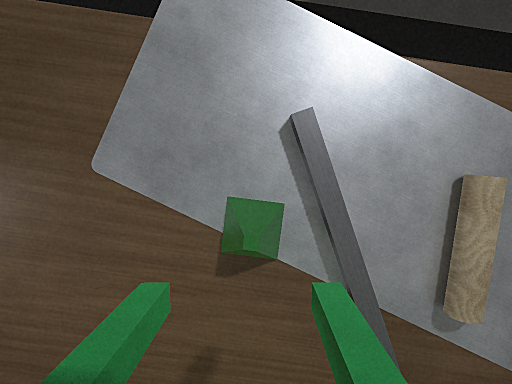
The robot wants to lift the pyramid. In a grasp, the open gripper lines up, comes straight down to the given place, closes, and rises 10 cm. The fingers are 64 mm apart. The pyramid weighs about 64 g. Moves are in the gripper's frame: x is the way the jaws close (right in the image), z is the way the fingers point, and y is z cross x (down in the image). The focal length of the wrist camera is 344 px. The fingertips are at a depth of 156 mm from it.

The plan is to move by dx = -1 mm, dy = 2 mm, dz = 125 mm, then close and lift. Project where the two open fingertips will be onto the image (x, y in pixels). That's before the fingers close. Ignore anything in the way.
(210, 239) and (288, 239)

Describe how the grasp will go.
It's held firmly, and lifts cleanly.

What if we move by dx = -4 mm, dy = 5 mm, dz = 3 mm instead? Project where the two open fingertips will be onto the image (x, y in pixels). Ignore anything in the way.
(163, 303) and (301, 303)

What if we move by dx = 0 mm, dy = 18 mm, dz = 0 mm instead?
(171, 335) and (311, 335)

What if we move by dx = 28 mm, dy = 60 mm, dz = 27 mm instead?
(236, 382) and (354, 383)

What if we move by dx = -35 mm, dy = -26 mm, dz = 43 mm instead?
(129, 223) and (240, 223)
